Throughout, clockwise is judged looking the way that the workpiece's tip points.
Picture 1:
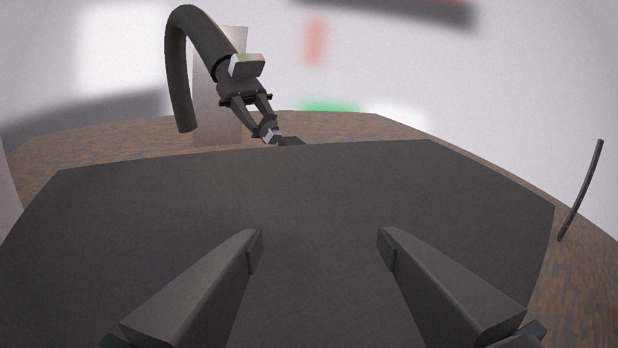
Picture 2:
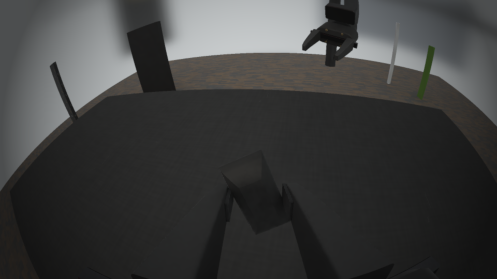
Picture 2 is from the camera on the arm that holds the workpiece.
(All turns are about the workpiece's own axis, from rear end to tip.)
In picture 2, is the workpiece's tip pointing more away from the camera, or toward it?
away
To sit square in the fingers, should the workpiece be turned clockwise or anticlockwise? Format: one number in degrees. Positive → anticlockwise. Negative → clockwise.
-22.4
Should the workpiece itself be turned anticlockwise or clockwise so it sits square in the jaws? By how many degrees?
clockwise, 22.4 deg
